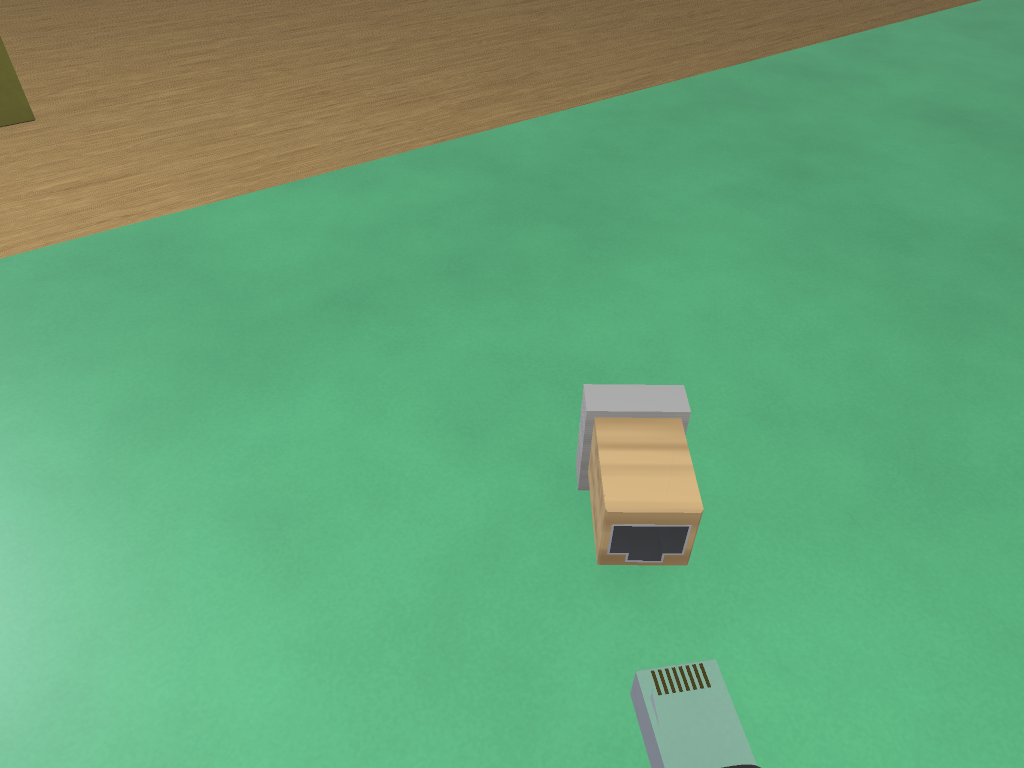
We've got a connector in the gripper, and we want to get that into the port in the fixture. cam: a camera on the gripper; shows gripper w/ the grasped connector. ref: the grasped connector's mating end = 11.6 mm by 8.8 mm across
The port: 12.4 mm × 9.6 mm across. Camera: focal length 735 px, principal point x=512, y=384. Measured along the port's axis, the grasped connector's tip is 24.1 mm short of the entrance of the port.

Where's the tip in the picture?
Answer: x=671, y=675

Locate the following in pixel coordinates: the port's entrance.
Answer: x=648, y=539

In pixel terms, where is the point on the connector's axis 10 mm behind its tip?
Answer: x=695, y=746

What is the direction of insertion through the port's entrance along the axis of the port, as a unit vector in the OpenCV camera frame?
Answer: [0.00, -0.66, 0.75]

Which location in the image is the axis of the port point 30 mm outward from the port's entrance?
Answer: x=678, y=719

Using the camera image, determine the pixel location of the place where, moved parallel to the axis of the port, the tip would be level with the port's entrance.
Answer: x=648, y=536

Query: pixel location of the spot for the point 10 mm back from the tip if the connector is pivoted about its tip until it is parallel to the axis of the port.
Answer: x=684, y=747

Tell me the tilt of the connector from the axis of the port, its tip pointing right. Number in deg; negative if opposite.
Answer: -9

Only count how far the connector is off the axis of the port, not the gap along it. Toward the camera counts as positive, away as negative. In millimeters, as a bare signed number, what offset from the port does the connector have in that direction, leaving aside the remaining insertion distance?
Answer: 0.8

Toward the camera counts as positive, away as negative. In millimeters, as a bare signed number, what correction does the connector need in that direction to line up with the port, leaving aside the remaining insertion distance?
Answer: -0.8
